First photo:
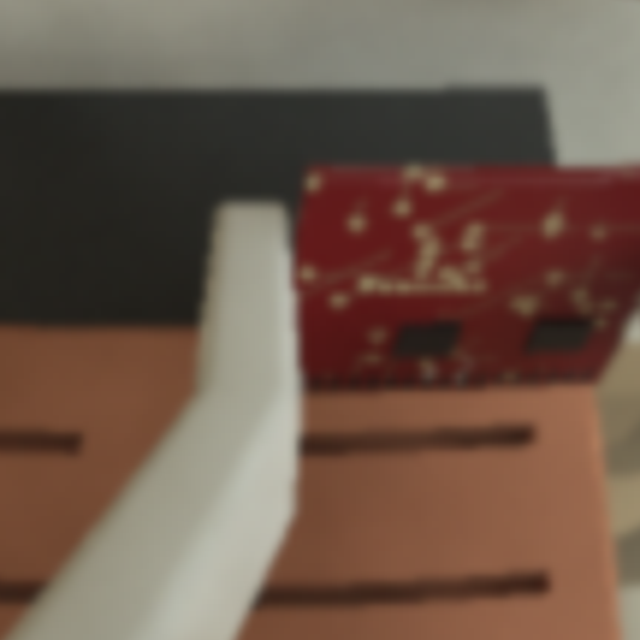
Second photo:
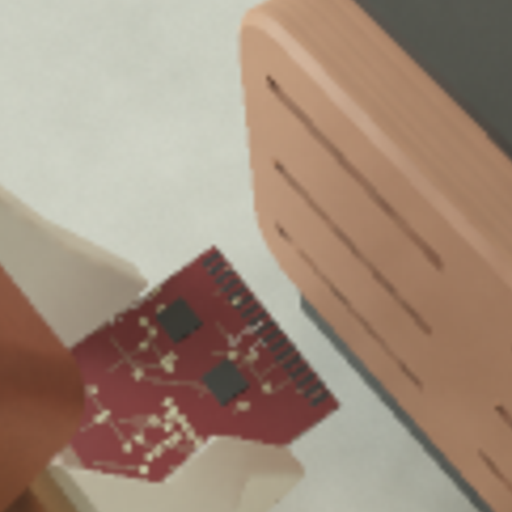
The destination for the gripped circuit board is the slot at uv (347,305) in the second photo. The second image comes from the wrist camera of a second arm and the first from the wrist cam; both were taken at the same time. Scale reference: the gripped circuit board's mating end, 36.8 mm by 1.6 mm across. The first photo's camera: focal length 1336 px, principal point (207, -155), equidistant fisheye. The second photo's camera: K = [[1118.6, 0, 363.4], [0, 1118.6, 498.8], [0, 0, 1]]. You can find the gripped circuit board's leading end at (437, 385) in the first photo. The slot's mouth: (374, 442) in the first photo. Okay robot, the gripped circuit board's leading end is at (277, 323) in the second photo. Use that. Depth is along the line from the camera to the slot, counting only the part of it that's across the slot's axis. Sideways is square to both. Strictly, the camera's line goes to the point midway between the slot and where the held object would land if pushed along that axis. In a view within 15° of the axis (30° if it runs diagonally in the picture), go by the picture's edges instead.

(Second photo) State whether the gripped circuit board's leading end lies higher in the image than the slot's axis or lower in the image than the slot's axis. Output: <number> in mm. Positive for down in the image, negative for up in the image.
-4.0
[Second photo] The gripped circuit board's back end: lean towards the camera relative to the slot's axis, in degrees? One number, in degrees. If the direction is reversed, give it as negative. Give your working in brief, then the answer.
If it were straight, the gripped circuit board would be seen about 75° from end-on
It's seen about 84° from end-on
Its back end leans 84 - 75 = 9° farther from the camera, so its leading end points closer to the camera
So: -9
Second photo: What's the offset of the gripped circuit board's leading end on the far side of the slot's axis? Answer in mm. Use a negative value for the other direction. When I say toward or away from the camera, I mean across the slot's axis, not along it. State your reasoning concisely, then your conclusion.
The second photo: leading end at (277, 323), slot at (347, 305)
The first photo: leading end at (437, 385), slot at (374, 442)
Let g be the gap along the axis, d the offset away from the second photo's camera, and s the offset downward in the second photo
s ≈ -4.0 mm
In the second photo it looks 11.5 mm out along the axis: 0.95 g + 0.32 d = 11.5
In the first photo it looks 8.4 mm out along the axis: 0.28 g + 0.96 d - 0.01 s = 8.4
Solving: g = 10.2 mm, d = 5.7 mm
So: +5.7
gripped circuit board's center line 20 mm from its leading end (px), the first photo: (474, 292)
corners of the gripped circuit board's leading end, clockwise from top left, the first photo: (269, 381), (595, 372), (598, 384), (269, 394)
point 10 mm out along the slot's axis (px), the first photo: (384, 418)
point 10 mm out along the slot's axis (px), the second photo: (299, 337)
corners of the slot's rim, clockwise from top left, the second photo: (277, 222), (421, 382), (420, 390), (278, 231)
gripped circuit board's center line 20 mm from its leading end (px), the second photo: (180, 393)
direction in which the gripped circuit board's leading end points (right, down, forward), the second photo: [0.80, -0.60, 0.07]
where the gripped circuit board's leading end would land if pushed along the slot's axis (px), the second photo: (325, 290)
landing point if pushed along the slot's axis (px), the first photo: (423, 412)
